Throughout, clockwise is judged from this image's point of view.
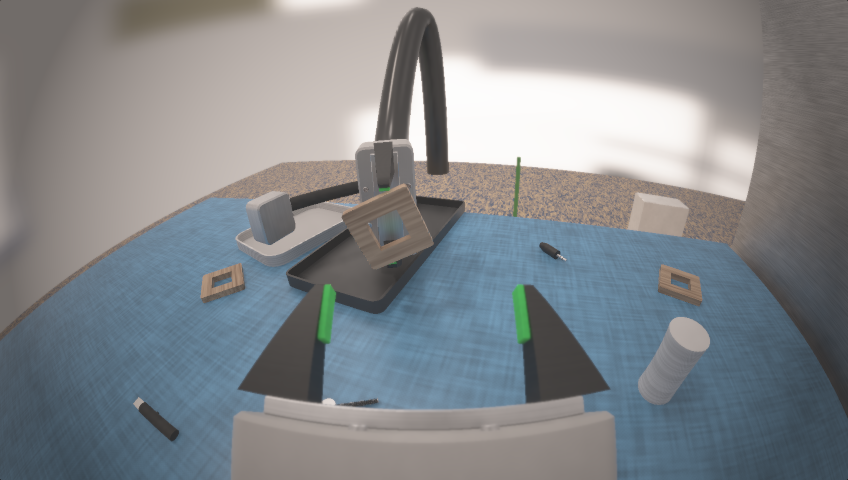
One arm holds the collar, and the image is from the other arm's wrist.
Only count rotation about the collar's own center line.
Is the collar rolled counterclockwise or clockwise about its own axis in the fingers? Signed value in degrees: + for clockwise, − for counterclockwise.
-21.1
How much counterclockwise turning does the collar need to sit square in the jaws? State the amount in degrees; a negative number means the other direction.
-21.1
